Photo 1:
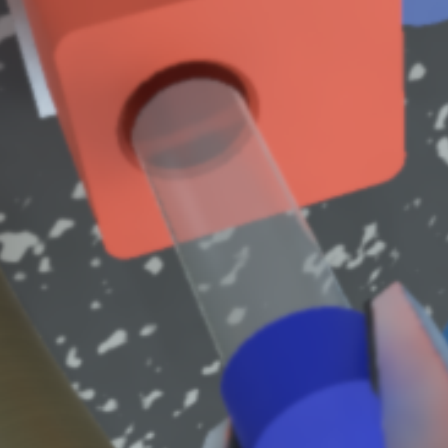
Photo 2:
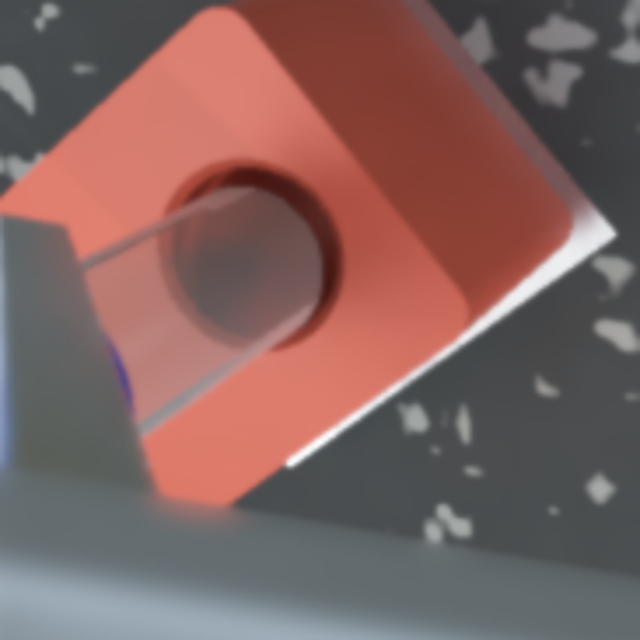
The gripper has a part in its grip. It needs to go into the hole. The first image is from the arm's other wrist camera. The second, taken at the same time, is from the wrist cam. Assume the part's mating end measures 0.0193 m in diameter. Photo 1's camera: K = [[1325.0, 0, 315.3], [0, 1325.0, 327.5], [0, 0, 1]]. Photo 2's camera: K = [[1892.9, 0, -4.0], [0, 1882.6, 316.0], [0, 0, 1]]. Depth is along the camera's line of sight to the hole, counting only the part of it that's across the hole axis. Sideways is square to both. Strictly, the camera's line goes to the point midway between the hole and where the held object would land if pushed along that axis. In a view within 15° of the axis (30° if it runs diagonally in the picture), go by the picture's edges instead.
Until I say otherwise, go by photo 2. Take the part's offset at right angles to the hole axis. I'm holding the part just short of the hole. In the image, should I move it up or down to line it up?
up
